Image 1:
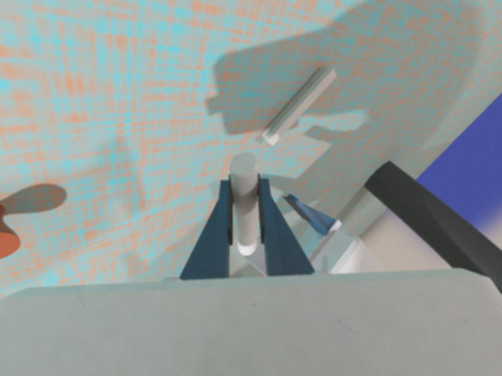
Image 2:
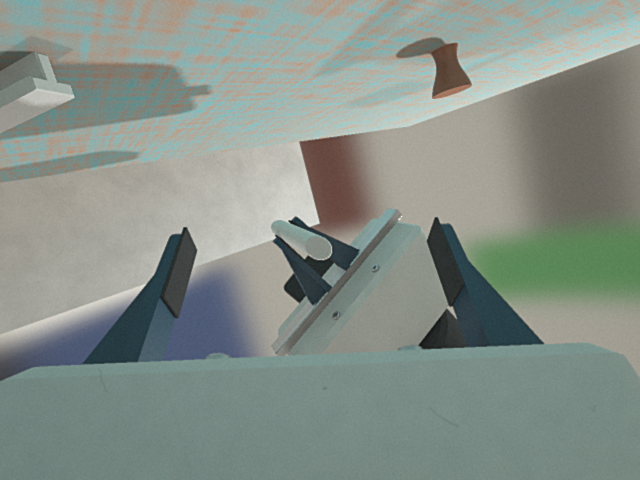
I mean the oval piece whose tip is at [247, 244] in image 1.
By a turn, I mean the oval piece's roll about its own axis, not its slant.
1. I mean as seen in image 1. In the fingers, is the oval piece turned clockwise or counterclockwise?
clockwise
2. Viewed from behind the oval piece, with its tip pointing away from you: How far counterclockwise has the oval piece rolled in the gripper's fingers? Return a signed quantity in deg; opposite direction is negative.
-15
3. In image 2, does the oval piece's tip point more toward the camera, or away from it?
toward
